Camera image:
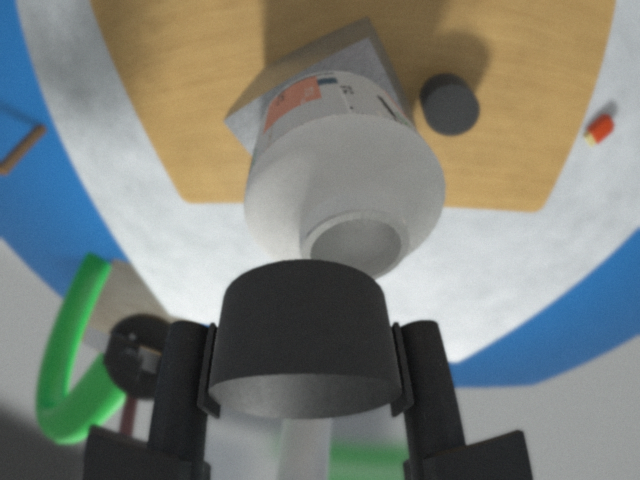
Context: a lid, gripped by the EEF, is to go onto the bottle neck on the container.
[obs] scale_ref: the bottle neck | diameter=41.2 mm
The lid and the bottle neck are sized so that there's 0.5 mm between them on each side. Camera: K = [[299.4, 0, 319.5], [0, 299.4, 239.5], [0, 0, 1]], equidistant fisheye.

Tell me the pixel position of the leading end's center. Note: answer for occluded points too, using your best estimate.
[304, 311]
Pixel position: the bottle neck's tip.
[356, 253]
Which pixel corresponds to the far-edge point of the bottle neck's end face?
[357, 284]
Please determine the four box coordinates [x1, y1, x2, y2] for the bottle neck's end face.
[302, 212, 408, 285]
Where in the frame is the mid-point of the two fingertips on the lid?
[304, 336]
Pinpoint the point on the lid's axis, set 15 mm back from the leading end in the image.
[304, 360]
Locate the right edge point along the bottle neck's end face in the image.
[408, 246]
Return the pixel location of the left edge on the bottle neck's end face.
[302, 260]
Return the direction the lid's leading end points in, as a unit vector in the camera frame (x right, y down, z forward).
[-0.04, -0.71, 0.70]
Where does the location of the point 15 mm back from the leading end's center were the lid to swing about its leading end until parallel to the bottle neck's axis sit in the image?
[306, 360]
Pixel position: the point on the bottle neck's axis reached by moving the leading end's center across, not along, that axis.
[369, 320]
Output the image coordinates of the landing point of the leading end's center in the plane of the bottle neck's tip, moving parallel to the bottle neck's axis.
[301, 239]
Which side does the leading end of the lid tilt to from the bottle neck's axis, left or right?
right
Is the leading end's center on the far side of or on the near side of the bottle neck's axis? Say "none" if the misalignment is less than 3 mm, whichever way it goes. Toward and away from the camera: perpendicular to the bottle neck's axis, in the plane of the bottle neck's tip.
near side
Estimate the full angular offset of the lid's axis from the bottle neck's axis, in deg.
2.0
